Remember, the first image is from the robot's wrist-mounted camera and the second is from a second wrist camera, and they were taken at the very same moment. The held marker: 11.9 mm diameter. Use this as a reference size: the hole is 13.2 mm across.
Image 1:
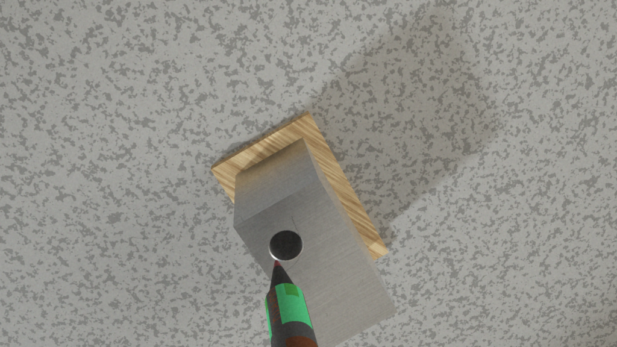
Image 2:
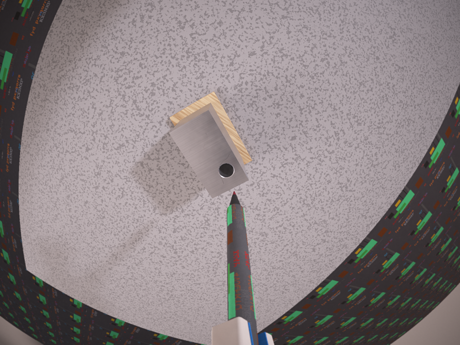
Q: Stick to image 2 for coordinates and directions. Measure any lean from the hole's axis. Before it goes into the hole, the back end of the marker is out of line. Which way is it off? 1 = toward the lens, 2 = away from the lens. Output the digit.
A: 2
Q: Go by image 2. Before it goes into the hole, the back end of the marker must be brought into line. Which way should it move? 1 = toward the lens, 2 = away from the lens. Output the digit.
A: 1
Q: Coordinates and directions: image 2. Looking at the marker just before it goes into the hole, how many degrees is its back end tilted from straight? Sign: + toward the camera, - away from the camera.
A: -2°
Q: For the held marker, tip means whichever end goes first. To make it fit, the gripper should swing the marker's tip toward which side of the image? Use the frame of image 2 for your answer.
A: Left
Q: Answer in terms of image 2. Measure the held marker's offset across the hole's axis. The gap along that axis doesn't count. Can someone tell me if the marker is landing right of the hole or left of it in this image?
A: It's landing right of it.
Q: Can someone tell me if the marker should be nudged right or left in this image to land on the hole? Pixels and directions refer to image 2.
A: It should be nudged left.
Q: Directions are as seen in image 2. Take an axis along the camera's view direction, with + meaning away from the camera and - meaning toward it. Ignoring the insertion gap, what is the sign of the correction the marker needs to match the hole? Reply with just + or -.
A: -
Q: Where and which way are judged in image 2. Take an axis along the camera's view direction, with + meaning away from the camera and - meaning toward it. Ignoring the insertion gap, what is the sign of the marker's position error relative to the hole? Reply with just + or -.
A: +
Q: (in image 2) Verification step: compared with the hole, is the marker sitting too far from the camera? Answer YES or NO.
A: YES
